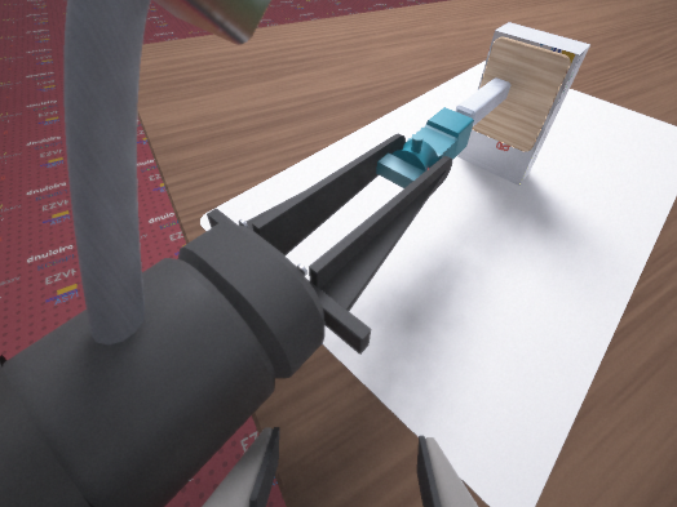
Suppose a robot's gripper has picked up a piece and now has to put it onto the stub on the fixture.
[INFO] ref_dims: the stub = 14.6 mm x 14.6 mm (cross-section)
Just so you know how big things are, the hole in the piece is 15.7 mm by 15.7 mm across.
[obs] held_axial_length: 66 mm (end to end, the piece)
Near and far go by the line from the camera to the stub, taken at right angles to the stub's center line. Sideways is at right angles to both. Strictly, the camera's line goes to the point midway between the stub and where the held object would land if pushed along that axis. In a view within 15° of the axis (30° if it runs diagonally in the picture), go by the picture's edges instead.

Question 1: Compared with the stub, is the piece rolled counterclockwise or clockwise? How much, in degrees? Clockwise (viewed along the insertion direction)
0.2 degrees clockwise

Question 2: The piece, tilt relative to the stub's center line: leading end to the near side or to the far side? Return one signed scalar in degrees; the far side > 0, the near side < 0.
-3.0

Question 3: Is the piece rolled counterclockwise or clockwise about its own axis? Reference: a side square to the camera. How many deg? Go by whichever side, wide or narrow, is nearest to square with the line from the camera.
29.1 degrees counterclockwise

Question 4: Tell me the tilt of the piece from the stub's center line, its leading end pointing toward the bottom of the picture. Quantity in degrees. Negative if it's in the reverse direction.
-1.9

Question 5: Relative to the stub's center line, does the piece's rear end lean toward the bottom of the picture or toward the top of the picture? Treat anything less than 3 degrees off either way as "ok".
ok

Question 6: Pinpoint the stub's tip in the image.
[462, 118]

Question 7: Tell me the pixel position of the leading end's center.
[455, 127]

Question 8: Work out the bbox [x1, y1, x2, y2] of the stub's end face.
[453, 108, 471, 128]

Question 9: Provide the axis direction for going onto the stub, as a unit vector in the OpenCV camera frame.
[0.64, -0.50, 0.58]

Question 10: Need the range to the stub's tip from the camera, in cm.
27.5 cm

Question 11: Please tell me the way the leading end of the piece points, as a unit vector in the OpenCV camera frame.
[0.64, -0.55, 0.54]

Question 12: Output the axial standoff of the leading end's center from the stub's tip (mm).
12.0

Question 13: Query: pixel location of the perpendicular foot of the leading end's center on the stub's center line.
[453, 125]

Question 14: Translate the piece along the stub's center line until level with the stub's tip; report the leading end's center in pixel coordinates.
[463, 120]
